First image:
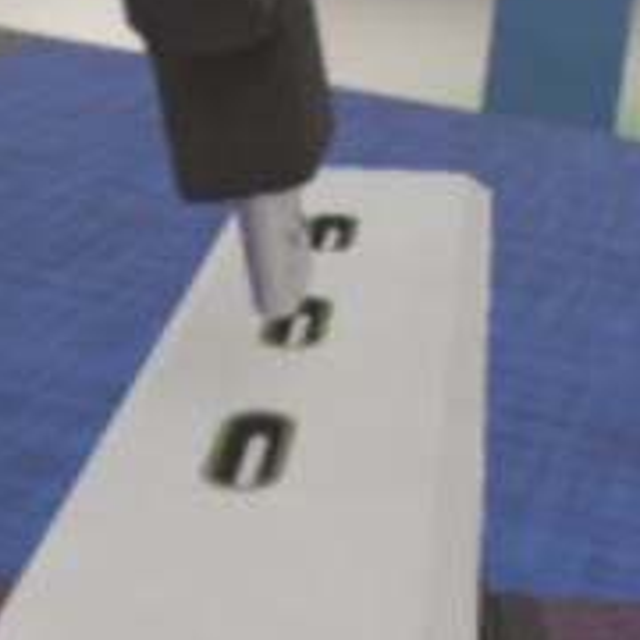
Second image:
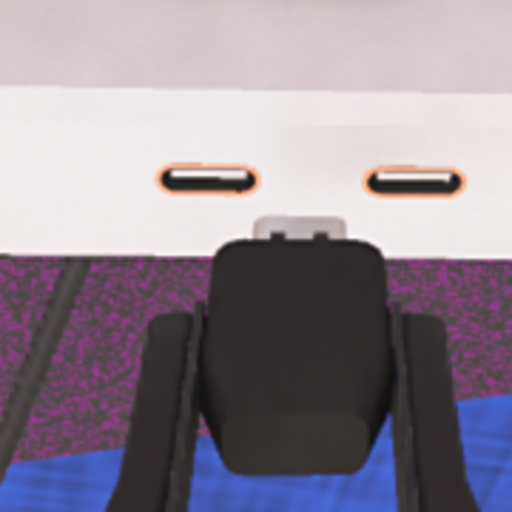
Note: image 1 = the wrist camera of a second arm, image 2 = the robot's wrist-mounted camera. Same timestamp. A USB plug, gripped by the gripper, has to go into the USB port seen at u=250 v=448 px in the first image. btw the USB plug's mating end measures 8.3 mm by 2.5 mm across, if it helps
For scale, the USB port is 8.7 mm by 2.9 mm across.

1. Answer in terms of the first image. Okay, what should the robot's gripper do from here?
Swing the USB plug's back end 11 degrees right, pivoting on its tip. Move the USB plug 1.7 mm left and 8.3 mm to the near side. Then slide it straight in.
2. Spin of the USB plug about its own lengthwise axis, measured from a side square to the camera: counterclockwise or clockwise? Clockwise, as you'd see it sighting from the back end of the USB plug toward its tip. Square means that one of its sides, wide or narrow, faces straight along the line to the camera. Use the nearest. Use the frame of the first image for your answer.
clockwise
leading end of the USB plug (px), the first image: (286, 293)
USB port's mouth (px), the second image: (208, 179)
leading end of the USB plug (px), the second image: (300, 226)
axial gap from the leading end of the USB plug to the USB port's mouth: 5.1 mm
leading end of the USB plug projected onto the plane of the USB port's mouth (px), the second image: (301, 186)
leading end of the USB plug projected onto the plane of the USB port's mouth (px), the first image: (284, 385)
